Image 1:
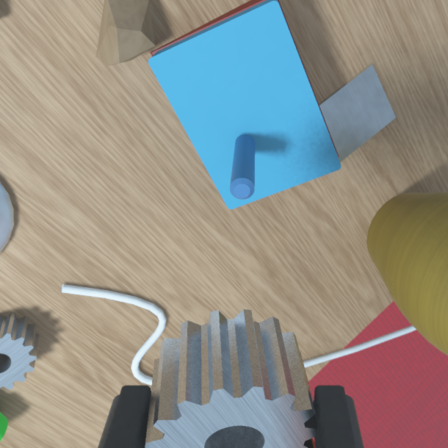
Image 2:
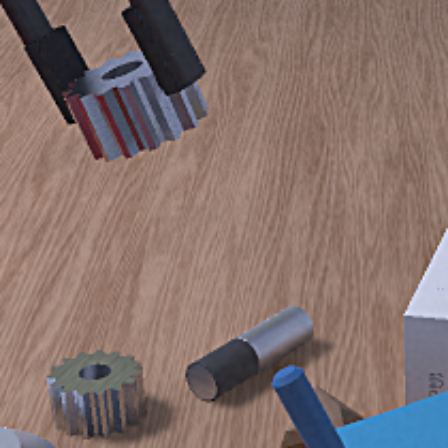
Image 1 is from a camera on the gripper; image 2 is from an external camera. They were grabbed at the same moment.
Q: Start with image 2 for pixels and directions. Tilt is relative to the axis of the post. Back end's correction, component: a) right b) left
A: b

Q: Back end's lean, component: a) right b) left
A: a

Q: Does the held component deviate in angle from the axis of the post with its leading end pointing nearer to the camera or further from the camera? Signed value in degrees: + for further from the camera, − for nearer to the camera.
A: 5

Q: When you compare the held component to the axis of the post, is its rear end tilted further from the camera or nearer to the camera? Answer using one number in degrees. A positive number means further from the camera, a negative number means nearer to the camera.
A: -5

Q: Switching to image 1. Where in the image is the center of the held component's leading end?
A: (228,363)

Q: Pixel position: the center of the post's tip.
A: (242,191)

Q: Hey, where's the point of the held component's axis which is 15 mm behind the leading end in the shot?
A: (232,419)

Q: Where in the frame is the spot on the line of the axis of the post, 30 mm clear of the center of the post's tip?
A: (239,229)

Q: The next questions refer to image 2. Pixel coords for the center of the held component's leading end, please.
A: (149,132)

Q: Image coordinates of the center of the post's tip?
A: (284,372)

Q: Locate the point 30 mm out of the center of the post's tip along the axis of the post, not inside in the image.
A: (242,296)

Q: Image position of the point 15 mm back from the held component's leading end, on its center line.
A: (129,87)

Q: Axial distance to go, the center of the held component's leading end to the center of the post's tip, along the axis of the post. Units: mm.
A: 90.2 mm

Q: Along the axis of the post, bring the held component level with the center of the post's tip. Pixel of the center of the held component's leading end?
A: (283,372)

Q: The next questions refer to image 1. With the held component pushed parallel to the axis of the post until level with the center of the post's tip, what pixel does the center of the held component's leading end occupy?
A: (240,190)

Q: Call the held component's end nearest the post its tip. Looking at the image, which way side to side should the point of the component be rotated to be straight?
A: Right

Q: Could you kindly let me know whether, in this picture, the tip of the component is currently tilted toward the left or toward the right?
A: The tip is tilted toward the left.
